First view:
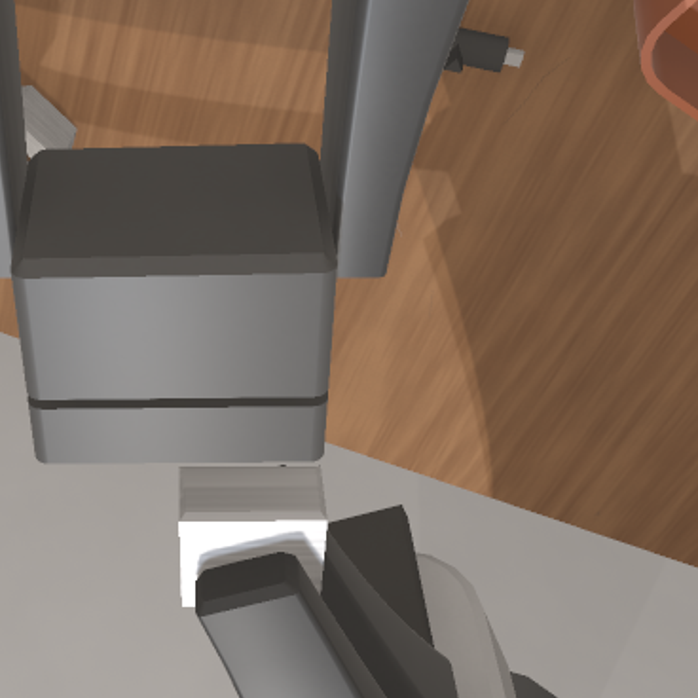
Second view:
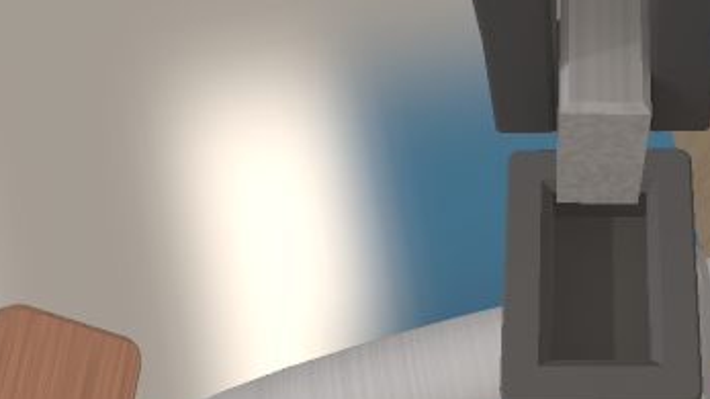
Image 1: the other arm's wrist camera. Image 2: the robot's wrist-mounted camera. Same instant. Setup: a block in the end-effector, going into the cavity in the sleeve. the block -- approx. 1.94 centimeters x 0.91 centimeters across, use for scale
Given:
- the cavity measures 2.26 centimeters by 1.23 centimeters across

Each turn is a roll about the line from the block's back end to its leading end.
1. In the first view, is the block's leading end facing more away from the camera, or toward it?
Toward

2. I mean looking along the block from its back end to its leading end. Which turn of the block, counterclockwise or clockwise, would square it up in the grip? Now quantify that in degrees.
0°
